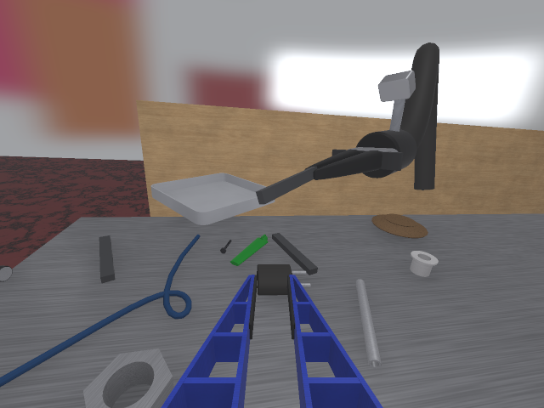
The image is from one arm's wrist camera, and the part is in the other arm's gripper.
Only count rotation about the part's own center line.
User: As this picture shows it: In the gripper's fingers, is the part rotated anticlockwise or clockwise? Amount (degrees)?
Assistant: Anticlockwise, 13°
